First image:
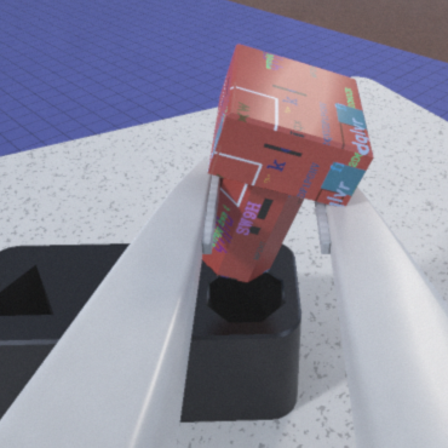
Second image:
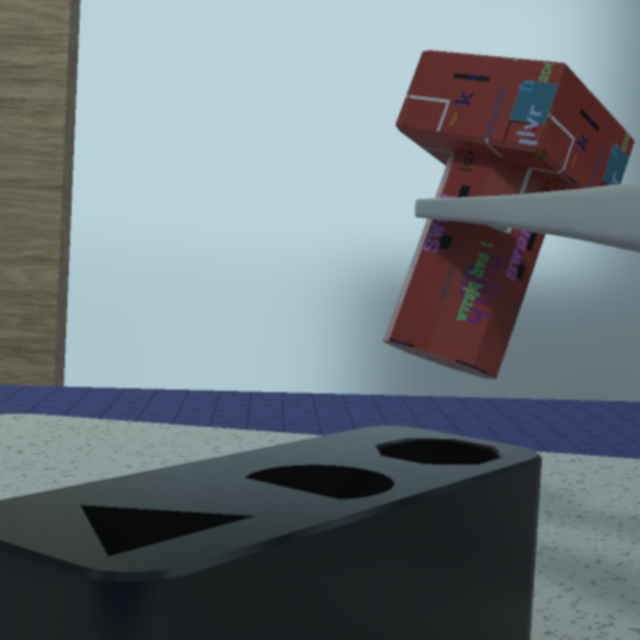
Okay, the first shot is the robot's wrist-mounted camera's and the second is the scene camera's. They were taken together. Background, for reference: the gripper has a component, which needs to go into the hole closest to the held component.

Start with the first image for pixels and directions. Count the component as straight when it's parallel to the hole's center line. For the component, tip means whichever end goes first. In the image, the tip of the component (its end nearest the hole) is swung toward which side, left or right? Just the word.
left
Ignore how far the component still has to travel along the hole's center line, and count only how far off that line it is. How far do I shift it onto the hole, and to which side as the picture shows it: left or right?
3.5 mm to the right
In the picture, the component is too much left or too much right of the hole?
Too much left
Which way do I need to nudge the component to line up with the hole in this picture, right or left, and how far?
Right, 3.5 mm
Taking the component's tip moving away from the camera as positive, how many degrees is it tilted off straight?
8°
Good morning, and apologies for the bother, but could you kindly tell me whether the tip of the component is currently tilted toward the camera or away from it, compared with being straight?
Away
